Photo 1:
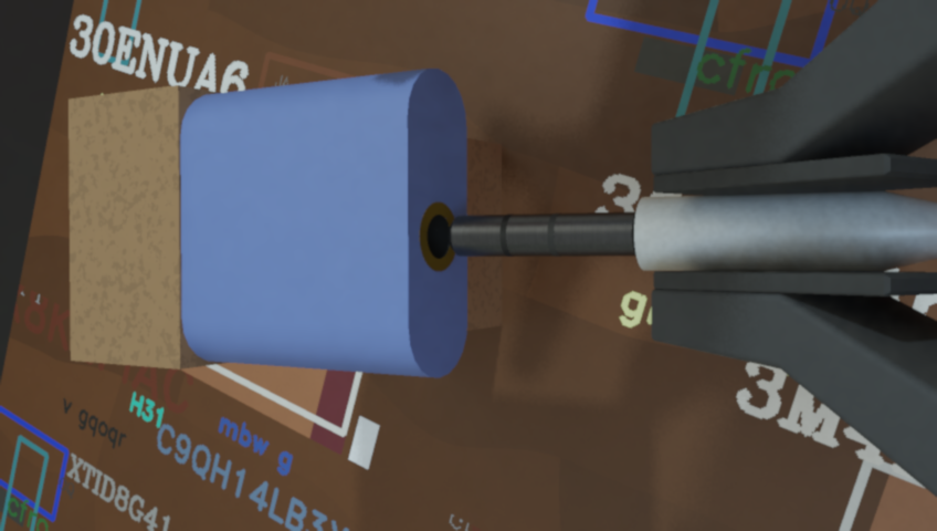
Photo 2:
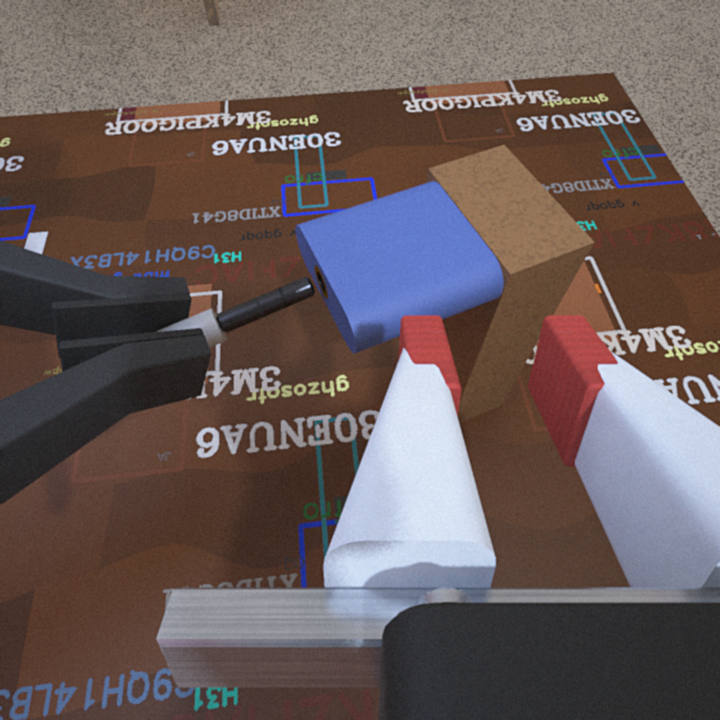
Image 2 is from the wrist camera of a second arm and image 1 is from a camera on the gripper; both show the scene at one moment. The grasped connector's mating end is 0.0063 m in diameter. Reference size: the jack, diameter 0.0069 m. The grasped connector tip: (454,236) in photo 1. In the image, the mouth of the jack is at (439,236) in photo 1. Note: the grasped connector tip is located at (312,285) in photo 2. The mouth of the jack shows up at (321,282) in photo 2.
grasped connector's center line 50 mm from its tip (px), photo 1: (791,232)
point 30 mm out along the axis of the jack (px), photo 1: (617,234)
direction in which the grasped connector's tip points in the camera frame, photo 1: [-0.91, 0.00, 0.42]
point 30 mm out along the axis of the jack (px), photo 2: (226,315)
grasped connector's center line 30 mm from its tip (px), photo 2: (219,324)
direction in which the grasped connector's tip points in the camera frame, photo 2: [0.91, -0.41, 0.11]
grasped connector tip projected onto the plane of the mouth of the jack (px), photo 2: (321,281)
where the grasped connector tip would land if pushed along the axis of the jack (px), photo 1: (438,236)
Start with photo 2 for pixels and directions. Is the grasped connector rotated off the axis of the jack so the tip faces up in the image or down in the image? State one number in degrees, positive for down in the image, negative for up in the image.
-4
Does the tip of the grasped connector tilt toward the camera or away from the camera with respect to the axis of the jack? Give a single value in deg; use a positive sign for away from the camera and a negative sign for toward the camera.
-5
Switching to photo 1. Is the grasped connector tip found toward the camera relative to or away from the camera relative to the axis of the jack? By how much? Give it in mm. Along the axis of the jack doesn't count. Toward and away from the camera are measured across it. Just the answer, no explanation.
0 mm
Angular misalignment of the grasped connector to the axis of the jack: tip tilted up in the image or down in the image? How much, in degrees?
0 degrees
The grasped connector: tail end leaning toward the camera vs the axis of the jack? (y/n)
no
